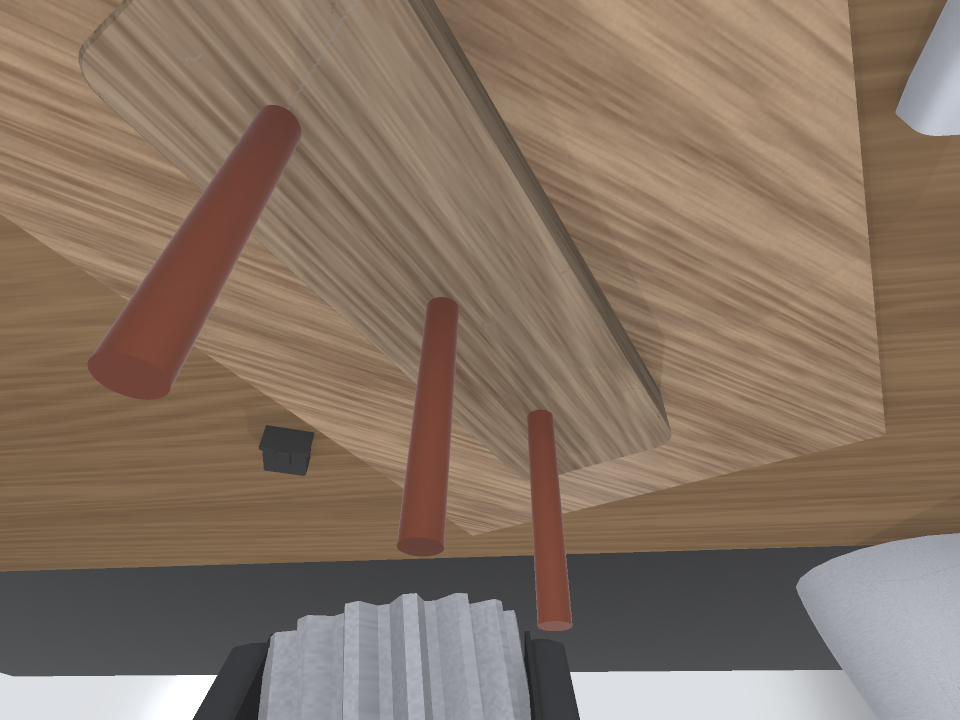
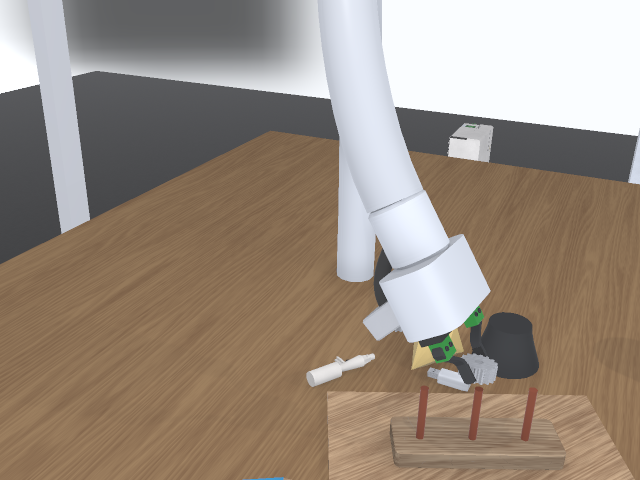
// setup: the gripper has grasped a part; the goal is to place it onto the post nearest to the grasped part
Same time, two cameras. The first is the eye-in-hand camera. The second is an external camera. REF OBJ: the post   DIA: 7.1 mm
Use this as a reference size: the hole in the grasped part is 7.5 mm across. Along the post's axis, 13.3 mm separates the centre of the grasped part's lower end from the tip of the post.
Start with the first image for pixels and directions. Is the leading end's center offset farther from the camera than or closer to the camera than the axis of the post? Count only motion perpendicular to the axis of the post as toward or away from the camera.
Closer
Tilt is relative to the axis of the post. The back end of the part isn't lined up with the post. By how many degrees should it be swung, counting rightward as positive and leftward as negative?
-9°
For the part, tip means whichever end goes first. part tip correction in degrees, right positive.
9
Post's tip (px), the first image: (420, 547)
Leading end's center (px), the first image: (396, 637)
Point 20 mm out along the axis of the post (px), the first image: (405, 704)
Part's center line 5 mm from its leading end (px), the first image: (397, 681)
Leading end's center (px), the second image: (476, 375)
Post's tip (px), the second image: (479, 388)
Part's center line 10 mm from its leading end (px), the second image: (478, 365)
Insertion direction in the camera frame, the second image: [-0.02, 0.91, 0.41]
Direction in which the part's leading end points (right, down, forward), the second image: [-0.10, 0.96, 0.27]
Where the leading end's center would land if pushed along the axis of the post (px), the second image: (474, 388)
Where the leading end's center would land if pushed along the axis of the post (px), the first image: (407, 537)
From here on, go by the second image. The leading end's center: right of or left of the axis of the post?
Left
